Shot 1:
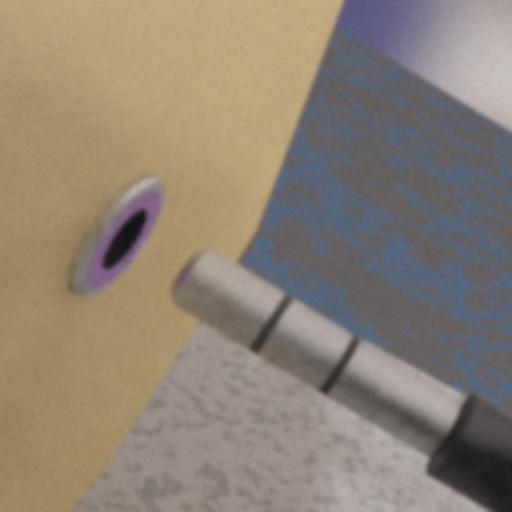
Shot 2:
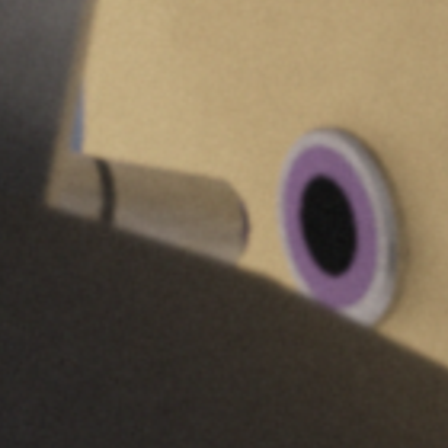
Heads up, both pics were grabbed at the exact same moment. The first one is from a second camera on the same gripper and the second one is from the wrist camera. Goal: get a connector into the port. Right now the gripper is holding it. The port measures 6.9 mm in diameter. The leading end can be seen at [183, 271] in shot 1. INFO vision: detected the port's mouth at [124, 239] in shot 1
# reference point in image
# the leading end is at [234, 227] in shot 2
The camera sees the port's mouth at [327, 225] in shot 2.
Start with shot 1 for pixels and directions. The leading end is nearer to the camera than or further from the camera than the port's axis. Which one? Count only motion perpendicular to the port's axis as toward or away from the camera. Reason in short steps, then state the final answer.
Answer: Shot 1: leading end at [183, 271], port at [124, 239]
Shot 2: leading end at [234, 227], port at [327, 225]
Let g be the gap along the axis, d the offset away from shot 1's camera, and s the offset downward in shot 1
s ≈ -0.2 mm
In shot 1 it looks 5.8 mm out along the axis: 0.96 g + 0.3 d = 5.8
In shot 2 it looks 0.6 mm across the axis (down is positive): -0.87 d - 0.49 s = 0.6
Solving: g = 6.2 mm, d = -0.6 mm
=> nearer

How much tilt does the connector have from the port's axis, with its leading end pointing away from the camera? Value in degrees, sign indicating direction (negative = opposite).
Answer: -6
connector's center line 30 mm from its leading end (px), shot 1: [451, 433]
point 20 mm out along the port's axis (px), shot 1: [309, 347]
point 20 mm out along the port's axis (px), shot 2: [30, 201]
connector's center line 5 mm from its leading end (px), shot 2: [158, 213]
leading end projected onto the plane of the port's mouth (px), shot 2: [330, 235]
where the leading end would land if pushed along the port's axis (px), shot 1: [124, 236]
